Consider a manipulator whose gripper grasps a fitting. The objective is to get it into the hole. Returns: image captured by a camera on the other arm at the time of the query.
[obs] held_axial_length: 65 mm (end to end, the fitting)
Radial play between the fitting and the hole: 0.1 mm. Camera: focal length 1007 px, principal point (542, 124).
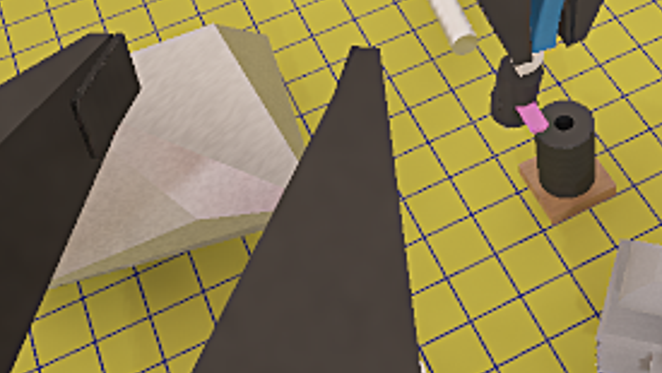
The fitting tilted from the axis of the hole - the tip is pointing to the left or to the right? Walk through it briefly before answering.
Tip at (507, 125)
30 mm back along its center line: (525, 53)
If it were straight, that would be at (497, 50)
The difference has a component of 27.7 px to the right
At about 4.07 px/mm, that's 27.7 / 4.07 = 6.8 mm
Its upper end leans asin(6.8 / 30) = 13° that way, so its tip points to the left
Answer: Left

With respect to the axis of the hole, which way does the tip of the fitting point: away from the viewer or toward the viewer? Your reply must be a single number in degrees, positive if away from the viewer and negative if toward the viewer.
2

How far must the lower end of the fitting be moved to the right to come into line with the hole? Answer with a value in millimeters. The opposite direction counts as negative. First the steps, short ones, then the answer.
Tip at (507, 125), hole at (564, 122)
Gap along the axis ≈ 1.6 mm
Pushed straight in, it lands at (507, 128)
Its miss has a component of 56.9 px to the left
Scale that way ≈ 3.7 px/mm
Offset = 56.9 / 3.7 = 15.4 mm
Answer: 15.4

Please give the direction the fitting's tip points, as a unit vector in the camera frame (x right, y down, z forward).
[-0.18, 0.59, 0.79]

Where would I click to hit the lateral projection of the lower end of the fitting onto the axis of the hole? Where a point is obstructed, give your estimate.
(563, 119)
